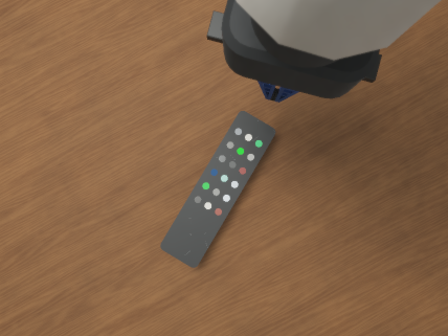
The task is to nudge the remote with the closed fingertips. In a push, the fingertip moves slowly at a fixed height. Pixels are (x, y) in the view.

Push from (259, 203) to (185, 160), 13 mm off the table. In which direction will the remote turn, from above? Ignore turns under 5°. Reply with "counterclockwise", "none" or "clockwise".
counterclockwise
